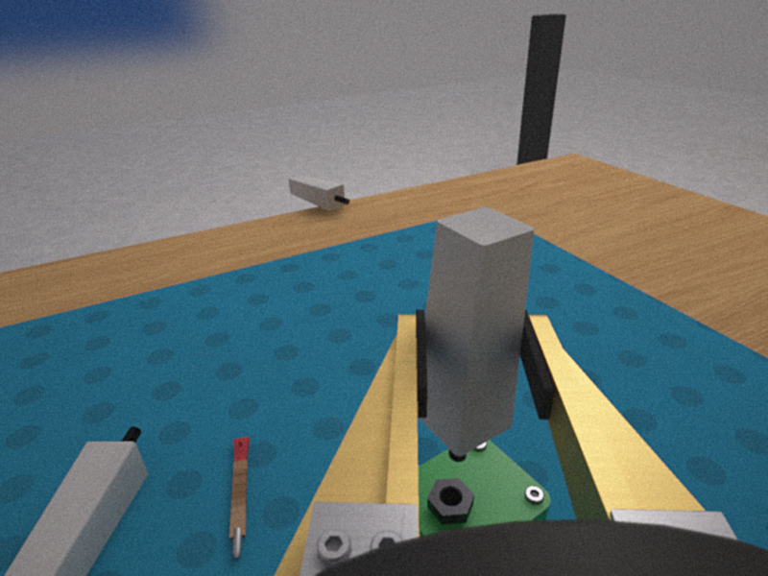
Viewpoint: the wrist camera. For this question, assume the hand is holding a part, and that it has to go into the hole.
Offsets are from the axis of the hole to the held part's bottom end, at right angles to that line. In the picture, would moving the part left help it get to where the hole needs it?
Yes
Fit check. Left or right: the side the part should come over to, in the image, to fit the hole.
Left
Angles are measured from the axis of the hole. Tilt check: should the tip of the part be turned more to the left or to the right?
right
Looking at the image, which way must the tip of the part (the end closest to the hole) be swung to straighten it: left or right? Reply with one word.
right
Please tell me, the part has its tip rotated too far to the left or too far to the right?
Too far to the left.
